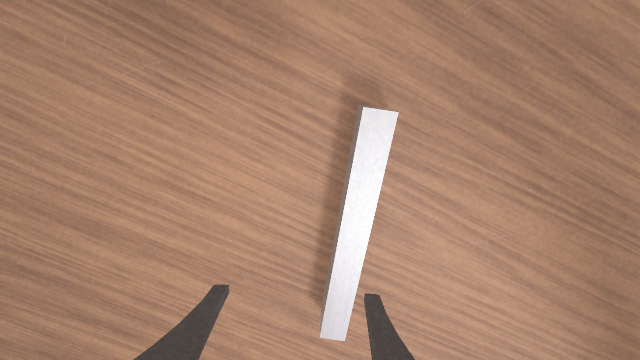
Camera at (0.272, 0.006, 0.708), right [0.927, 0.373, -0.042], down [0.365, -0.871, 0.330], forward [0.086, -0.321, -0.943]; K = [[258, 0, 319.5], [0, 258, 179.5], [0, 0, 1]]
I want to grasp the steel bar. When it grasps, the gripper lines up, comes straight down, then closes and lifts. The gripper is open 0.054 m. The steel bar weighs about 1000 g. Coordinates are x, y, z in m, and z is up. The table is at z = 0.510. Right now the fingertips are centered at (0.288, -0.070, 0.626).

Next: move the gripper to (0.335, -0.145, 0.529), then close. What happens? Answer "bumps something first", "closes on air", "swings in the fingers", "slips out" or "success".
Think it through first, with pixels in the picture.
Open fingertips: (300, 288) and (363, 292)
Their height above the table: 0.019 m
Way in: clear.
The fingers overlap it by 0.012 m from their tips.
Width at the pads: 0.023 m
Once gripped, the pads press on it about 10° from head-on.
Weight: about 1000 g
Center of mass: (350, 233), 0.055 m horizontally from the middle of where it's gripped
That's more twist than the pads can resist.
Answer: swings in the fingers

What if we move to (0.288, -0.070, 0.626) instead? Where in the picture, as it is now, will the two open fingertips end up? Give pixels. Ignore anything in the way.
(228, 287) and (363, 296)

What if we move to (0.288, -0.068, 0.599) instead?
(251, 244) and (359, 251)

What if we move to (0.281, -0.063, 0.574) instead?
(253, 209) and (346, 214)

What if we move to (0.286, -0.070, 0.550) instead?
(268, 205) and (347, 209)

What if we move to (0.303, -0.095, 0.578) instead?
(271, 268) and (359, 274)

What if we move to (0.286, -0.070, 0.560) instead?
(264, 212) and (348, 216)
